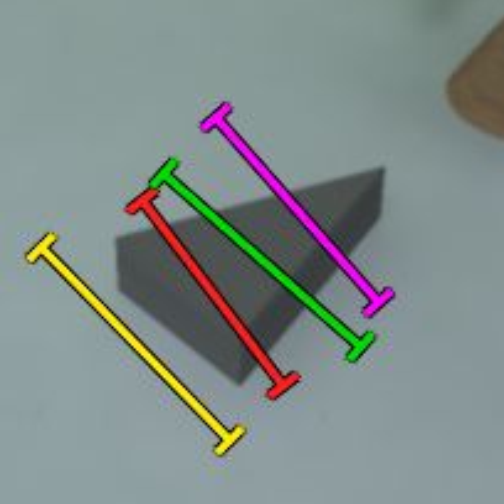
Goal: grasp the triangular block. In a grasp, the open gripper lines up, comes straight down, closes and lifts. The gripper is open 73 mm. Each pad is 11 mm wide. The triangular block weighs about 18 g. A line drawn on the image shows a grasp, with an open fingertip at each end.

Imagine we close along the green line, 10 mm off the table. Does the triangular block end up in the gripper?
Yes.
